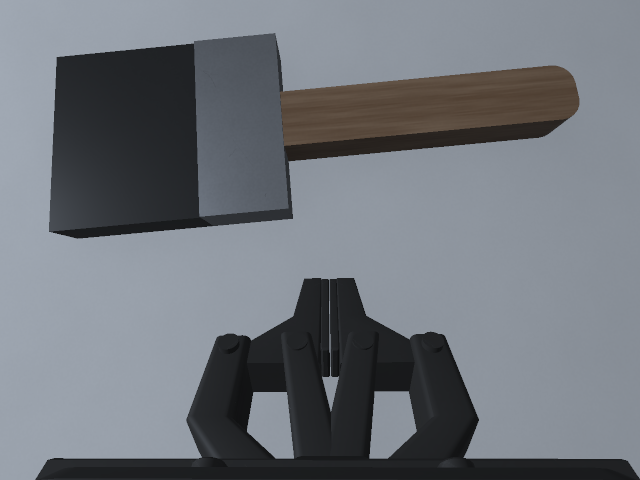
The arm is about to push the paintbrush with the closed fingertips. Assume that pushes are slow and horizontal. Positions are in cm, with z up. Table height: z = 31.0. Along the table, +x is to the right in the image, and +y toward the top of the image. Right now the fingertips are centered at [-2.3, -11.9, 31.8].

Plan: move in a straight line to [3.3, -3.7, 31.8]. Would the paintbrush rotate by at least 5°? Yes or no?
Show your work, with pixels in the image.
The push goes from [329, 291] to [500, 36].
In the image, it goes mostly up.
The center of mass is at [259, 129].
The push's line passes right of the center of mass.
Pushing up, right of the center of mass, turns it counterclockwise.
Answer: Yes
